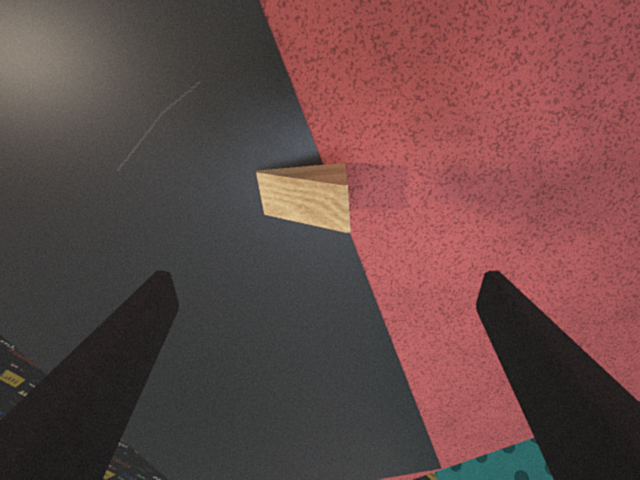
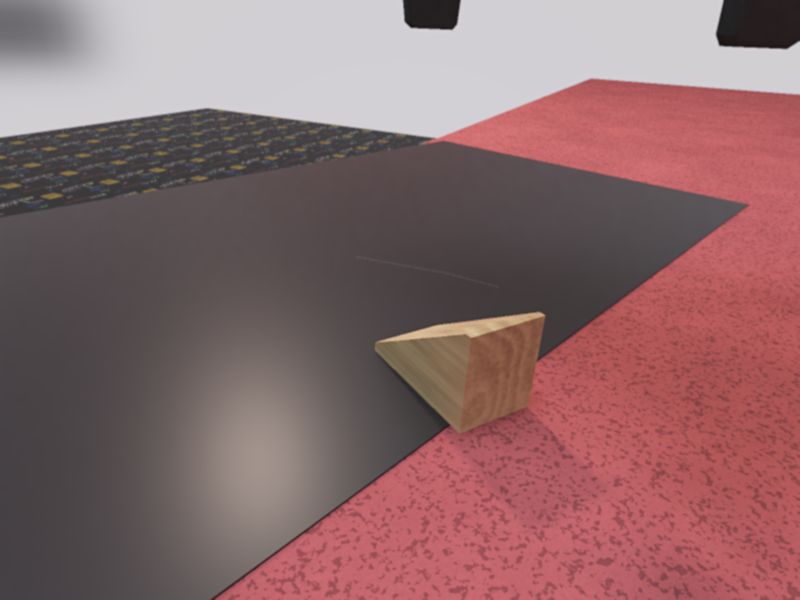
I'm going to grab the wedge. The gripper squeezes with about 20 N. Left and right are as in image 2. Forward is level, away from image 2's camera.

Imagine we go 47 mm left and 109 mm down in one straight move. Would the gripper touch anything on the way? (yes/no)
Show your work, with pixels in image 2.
Path of the gripper's tip: (540, 35) to (330, 425)
Height above the table: 95 mm to -14 mm
After 104 mm, a finger hits the table at (447, 494).
Answer: yes
